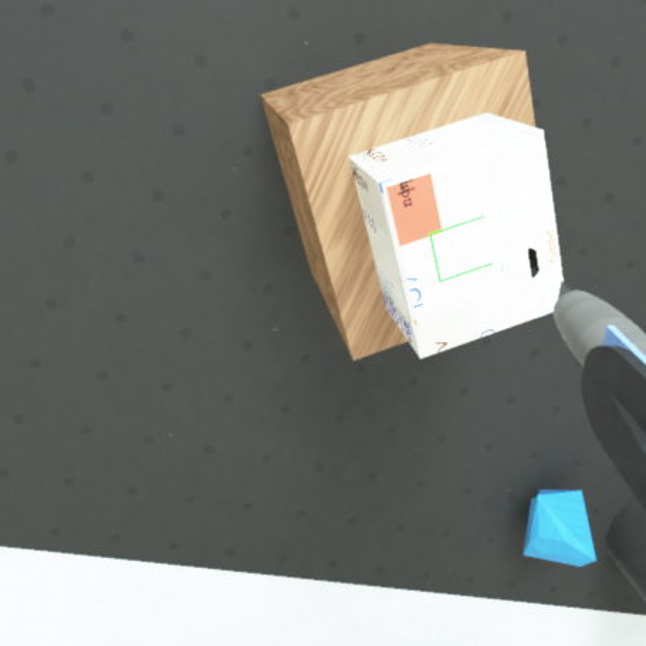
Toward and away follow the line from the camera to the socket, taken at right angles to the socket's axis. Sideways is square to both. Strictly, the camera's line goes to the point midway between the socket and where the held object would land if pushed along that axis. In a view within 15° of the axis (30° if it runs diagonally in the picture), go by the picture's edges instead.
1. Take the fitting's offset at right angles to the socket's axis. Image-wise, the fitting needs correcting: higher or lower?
Higher

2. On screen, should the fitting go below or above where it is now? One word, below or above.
above

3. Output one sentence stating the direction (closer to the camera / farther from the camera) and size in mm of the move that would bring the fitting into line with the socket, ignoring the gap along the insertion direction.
Move it 3.4 mm closer to the camera.

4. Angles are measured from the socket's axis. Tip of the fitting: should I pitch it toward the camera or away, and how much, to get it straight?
Toward, 6°

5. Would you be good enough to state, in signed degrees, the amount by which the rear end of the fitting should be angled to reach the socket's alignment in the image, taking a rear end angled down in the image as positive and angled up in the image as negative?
-7°

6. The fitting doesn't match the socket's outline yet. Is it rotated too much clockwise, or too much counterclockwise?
It's rotated too much clockwise.

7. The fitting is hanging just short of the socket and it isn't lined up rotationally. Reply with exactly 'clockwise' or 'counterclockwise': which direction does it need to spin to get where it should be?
counterclockwise

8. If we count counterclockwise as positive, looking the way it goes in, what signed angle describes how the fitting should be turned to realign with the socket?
16°
